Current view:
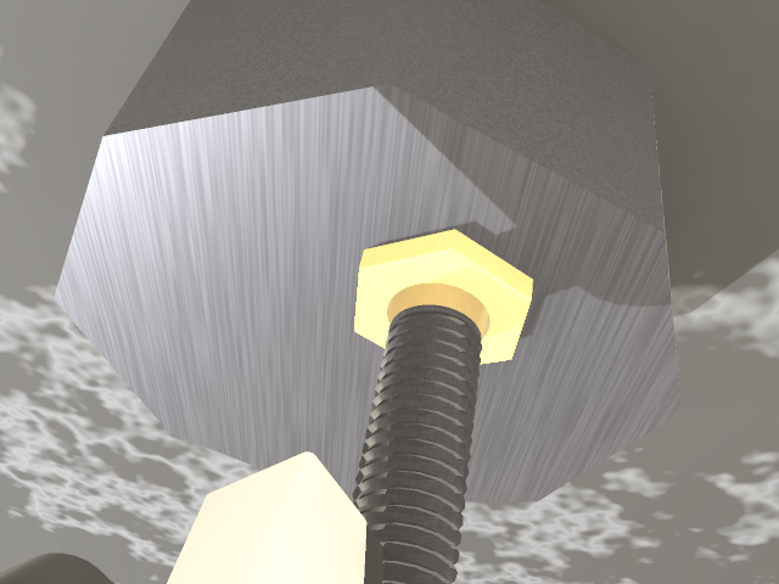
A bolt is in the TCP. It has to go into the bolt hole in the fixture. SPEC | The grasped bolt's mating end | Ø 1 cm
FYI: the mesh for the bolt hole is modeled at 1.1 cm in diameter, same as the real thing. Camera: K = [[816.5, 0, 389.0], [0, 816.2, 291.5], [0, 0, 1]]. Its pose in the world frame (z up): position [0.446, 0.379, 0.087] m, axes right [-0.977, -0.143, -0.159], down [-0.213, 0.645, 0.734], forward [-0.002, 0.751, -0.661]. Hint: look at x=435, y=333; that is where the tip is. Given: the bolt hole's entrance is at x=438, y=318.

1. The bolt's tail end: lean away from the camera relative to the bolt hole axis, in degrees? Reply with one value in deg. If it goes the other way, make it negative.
0
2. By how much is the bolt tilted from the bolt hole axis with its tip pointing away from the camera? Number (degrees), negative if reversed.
0
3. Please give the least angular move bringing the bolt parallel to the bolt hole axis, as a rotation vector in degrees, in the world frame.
[0, 0, 0]
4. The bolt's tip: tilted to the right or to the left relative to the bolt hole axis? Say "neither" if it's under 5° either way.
neither
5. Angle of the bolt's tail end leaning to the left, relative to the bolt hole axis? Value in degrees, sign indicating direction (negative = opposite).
0
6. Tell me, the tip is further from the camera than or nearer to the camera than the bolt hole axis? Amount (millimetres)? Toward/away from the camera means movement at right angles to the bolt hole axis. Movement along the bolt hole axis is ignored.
Nearer, 0.2 mm
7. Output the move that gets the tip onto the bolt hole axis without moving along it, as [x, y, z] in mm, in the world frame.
[0.0, 0.2, 0.0]
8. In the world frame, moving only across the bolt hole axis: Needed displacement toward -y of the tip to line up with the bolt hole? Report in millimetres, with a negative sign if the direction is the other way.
-0.2
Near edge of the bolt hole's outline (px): x=443, y=283
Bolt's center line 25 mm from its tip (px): x=398, y=563
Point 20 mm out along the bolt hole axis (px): x=411, y=487
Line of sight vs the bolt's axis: 51°
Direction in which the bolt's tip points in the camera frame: [0.16, -0.73, 0.66]
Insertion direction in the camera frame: [0.16, -0.73, 0.66]
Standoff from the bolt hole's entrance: 2.3 mm
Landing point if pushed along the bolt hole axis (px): x=438, y=317
